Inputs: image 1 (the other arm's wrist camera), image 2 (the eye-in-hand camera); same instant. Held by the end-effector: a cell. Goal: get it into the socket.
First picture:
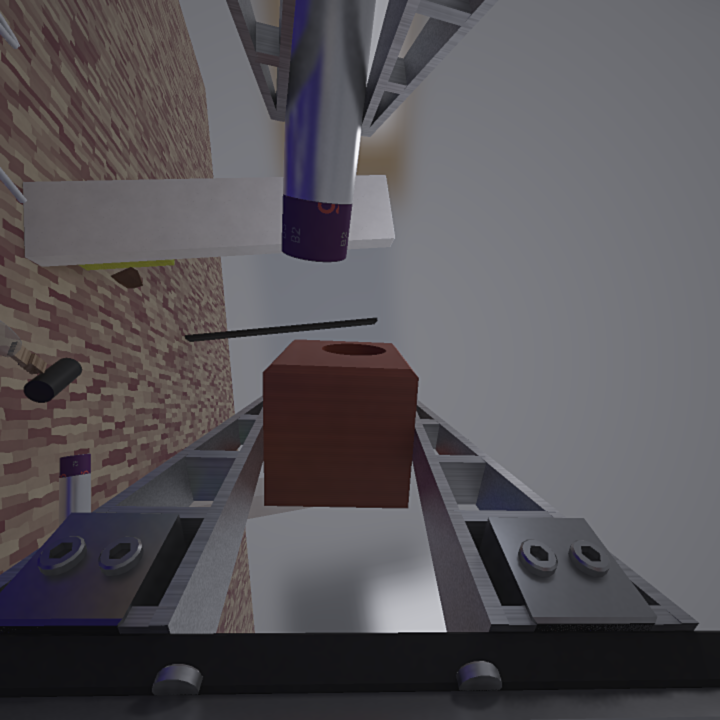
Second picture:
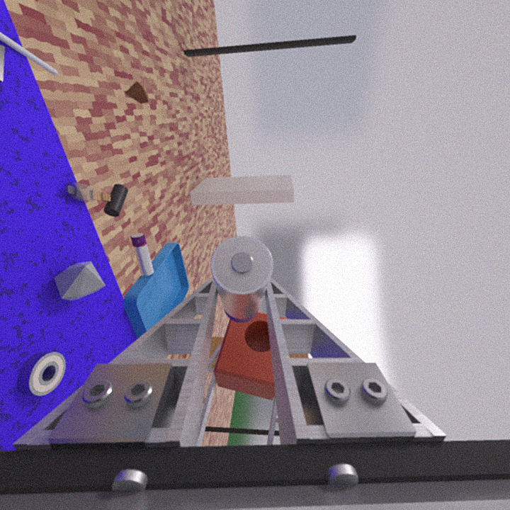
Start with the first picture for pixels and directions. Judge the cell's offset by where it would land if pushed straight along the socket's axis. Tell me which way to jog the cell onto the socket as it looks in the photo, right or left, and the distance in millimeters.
Right, 14.1 millimeters

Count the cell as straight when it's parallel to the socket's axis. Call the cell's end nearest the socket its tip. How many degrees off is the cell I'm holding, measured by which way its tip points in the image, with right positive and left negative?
-4.1°

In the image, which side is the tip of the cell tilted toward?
Left

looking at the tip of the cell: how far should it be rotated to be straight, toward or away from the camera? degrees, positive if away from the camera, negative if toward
-17.0°

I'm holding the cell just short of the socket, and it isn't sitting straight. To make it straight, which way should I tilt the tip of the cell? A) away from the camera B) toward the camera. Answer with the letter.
B

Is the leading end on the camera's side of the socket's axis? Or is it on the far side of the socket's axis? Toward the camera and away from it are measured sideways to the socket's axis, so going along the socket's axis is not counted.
Far side

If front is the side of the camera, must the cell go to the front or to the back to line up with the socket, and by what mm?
To the front, 4.0 mm.
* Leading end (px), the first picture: (314, 254)
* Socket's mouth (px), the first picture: (354, 349)
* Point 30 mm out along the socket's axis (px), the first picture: (358, 256)
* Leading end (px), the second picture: (241, 304)
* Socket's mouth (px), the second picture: (260, 335)
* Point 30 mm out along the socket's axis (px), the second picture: (263, 315)
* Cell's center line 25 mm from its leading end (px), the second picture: (241, 294)
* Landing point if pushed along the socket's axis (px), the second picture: (241, 326)
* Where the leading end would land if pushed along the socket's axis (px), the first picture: (312, 345)

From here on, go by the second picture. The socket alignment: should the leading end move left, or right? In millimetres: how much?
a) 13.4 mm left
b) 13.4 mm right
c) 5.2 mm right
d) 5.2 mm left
b

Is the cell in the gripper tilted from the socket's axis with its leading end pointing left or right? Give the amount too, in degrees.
1.9° left

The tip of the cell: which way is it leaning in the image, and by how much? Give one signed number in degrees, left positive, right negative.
1.9°
